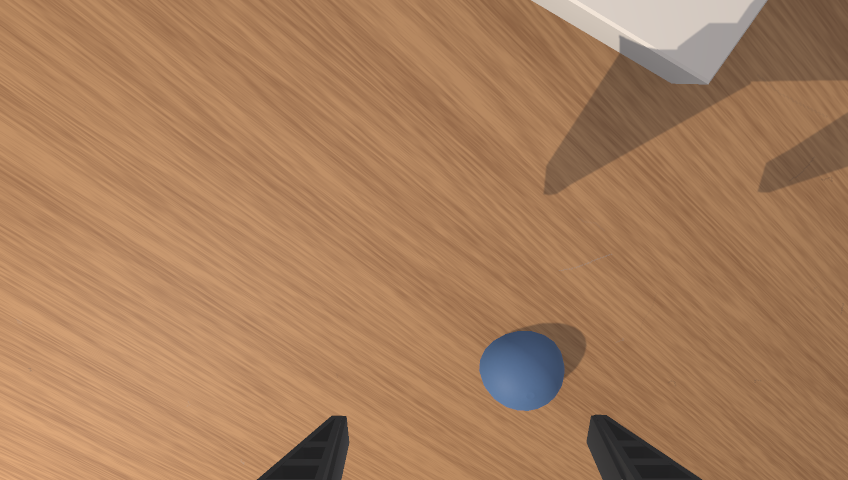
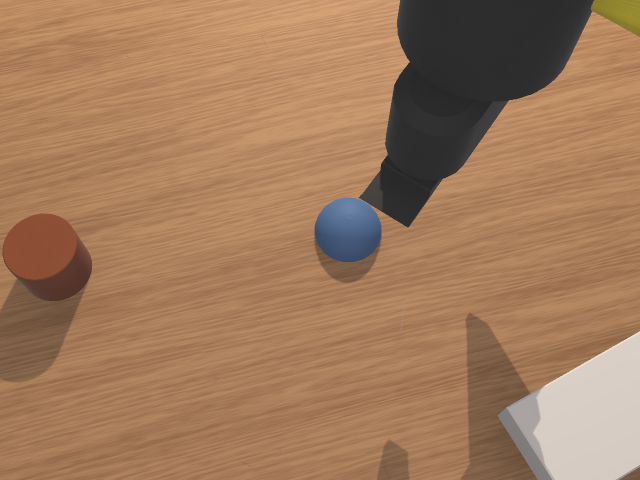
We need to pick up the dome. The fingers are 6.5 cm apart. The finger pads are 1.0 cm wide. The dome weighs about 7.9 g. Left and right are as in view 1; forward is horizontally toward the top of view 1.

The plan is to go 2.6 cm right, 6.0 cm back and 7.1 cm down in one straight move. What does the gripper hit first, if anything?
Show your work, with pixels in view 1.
Path of the gripper's tip: [467, 428] to [503, 406]
Height above the table: 6.5 cm to -0.6 cm
After 8.9 cm, a finger hits the table at [431, 400].
Answer: The table
